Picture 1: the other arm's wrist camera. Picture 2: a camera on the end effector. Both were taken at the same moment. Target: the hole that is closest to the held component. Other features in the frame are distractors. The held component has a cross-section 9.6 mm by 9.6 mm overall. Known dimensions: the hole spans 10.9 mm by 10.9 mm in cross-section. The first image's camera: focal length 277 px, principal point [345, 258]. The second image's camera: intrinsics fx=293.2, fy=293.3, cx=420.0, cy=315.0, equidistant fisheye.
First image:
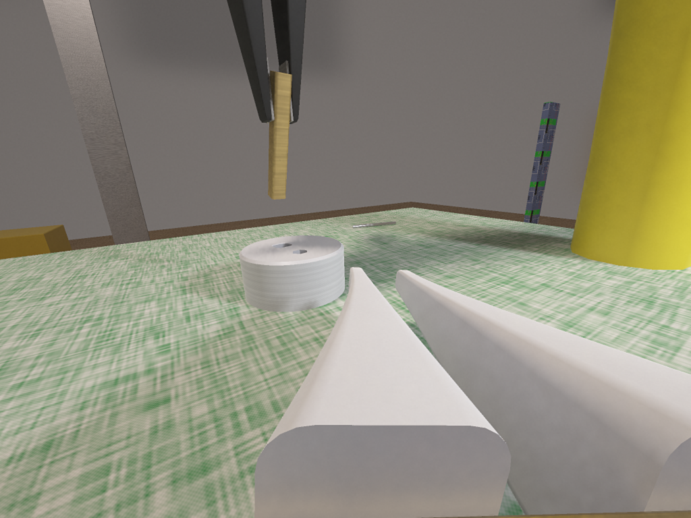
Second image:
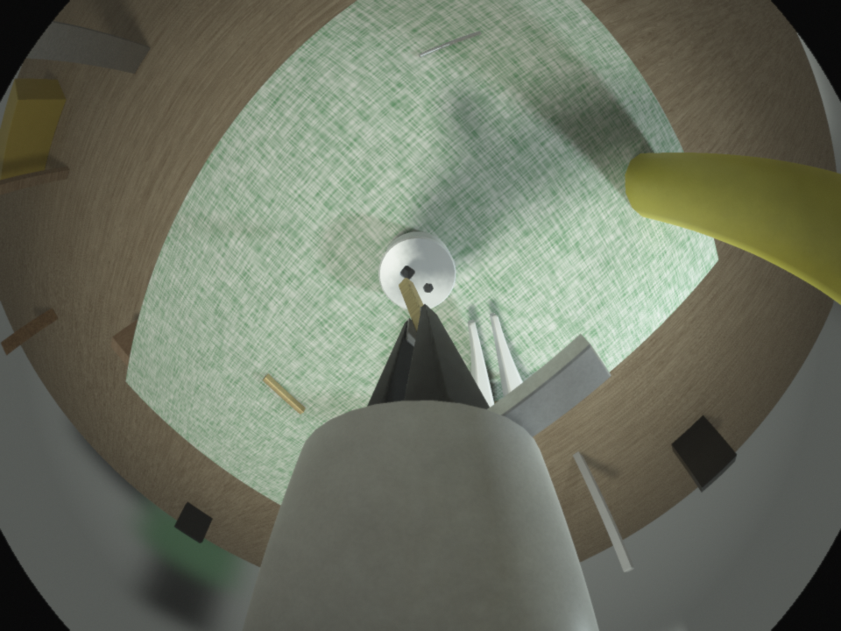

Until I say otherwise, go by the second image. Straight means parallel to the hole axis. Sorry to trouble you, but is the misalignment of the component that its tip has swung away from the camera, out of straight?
No
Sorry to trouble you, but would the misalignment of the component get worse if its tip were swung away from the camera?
No
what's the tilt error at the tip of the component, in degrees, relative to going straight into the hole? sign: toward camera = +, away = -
+11°
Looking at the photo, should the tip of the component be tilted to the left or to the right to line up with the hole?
To the right.
